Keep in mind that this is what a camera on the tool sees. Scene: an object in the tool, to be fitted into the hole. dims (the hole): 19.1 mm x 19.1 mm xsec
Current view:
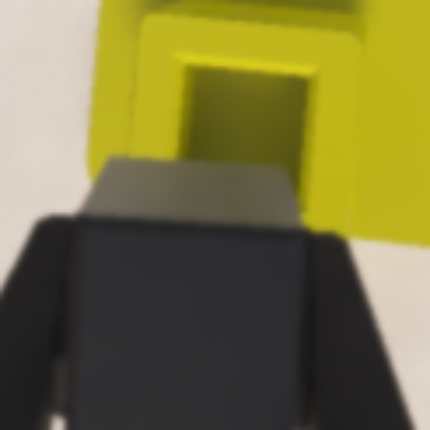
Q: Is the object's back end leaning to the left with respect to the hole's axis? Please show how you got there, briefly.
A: Tip at (192,248)
30 mm back along its center line: (184,324)
If it were straight, that would be at (140,329)
The difference has a component of 44.2 px to the right
At about 13.35 px/mm, that's 44.2 / 13.35 = 3.3 mm
Its back end leans asin(3.3 / 30) = 6° that way, so its tip points to the left
Answer: No
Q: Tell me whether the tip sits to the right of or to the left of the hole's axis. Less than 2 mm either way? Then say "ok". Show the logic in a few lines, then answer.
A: Tip at (192,248), hole at (240,133)
Gap along the axis ≈ 86.3 mm
Pushed straight in, it lands at (266,132)
Its miss has a component of 25.5 px to the right
Scale that way ≈ 6.62 px/mm
Offset = 25.5 / 6.62 = 3.9 mm
Answer: Right
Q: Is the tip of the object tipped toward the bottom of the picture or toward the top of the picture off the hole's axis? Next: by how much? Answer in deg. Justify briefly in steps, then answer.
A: Tip at (192,248)
30 mm back along its center line: (184,324)
If it were straight, that would be at (140,329)
The difference has a component of 6.5 px toward the top of the picture
At about 13.59 px/mm, that's 6.5 / 13.59 = 0.5 mm
Its back end leans asin(0.5 / 30) = 1° that way, so its tip points toward the bottom of the picture
Answer: Down, 1°
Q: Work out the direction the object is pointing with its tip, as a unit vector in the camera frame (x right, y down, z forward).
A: [0.03, 0.04, 1.00]
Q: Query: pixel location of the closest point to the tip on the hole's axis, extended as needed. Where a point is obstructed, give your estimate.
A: (151,248)
